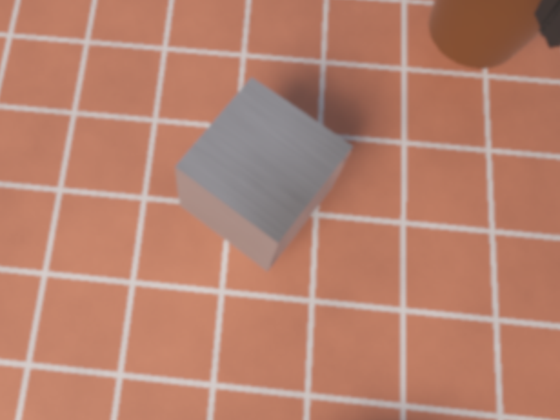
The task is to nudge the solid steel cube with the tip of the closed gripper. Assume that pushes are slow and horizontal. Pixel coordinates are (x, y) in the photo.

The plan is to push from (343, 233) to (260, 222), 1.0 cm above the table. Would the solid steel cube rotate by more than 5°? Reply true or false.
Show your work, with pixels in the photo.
In the photo, it goes mostly left.
The center of mass is at (259, 177). Projected to the push's height, it's at (257, 188).
The push's line passes below the center of mass.
Pushing left, below the center of mass, turns it clockwise.
Answer: true
